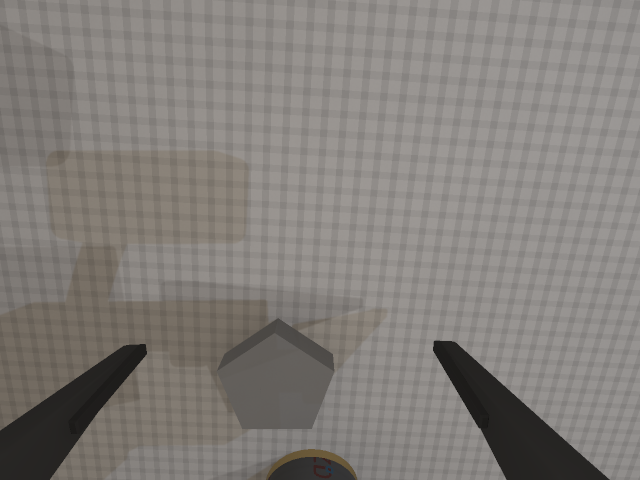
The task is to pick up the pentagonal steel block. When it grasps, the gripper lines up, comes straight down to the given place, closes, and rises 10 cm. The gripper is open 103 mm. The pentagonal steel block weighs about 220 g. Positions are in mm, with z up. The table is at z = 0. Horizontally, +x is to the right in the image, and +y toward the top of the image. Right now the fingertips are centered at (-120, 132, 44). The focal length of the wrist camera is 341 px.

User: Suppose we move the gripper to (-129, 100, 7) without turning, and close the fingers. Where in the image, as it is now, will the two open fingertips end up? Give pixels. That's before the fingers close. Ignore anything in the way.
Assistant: (172, 366) and (384, 364)

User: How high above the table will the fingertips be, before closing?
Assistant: 7 mm

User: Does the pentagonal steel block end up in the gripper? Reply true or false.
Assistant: true

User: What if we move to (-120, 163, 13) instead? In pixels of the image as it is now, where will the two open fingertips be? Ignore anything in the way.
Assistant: (172, 244) and (414, 242)

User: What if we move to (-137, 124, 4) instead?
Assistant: (153, 317) and (368, 315)

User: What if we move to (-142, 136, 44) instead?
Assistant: (82, 339) and (371, 336)

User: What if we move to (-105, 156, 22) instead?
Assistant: (203, 266) and (456, 263)

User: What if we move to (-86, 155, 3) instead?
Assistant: (257, 254) and (481, 252)
